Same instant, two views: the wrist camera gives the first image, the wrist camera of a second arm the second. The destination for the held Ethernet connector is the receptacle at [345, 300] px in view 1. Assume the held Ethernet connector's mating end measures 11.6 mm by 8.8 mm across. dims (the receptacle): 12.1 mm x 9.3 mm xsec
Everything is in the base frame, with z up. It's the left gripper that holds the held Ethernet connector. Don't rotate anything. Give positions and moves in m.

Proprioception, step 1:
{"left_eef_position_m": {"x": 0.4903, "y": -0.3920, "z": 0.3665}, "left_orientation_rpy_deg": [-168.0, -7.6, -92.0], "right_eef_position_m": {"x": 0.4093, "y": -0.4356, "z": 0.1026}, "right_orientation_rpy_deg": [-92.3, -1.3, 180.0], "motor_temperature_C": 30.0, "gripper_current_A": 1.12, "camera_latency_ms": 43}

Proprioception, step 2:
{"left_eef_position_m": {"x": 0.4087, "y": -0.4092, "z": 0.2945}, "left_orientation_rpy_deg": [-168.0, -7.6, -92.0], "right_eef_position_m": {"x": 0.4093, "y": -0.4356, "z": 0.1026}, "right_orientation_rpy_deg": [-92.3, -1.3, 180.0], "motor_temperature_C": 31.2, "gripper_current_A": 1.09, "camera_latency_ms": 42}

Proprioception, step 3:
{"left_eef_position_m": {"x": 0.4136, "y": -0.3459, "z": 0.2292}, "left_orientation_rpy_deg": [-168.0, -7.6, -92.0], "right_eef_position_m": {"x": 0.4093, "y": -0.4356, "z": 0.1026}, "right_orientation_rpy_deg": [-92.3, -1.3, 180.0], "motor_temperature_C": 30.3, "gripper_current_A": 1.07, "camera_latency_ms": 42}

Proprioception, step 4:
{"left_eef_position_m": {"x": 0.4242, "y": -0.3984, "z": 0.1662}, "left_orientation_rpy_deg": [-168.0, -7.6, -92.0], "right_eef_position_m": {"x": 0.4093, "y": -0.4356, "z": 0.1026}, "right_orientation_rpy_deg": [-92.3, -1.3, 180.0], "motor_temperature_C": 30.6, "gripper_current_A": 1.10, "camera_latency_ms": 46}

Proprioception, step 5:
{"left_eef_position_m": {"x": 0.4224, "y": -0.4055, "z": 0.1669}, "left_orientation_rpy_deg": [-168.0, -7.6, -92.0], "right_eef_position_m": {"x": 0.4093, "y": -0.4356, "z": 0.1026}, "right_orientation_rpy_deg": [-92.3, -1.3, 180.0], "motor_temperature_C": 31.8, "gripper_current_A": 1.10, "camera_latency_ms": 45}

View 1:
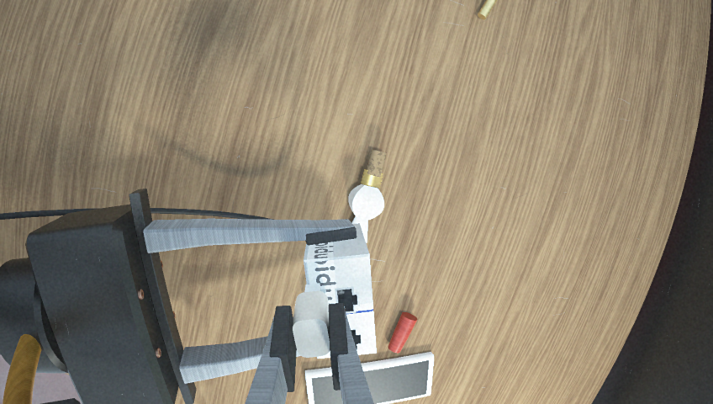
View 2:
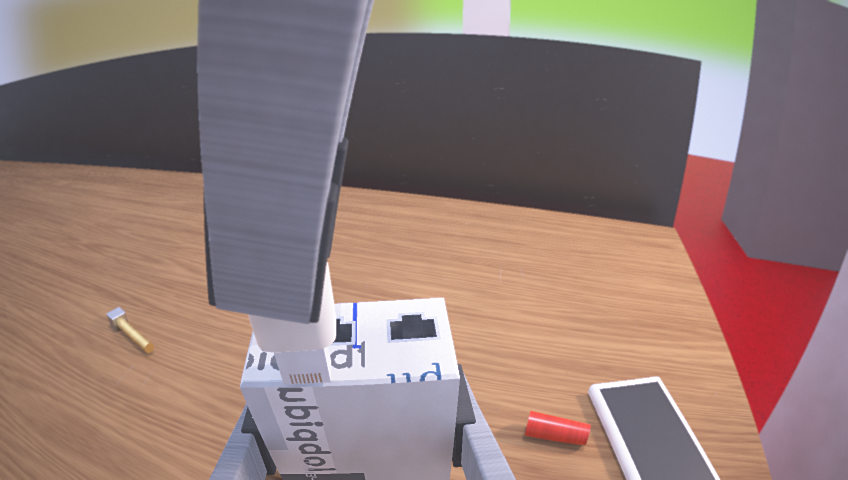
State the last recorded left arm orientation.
[-168.0, -7.6, -92.0]

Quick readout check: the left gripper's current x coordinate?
0.4224 m
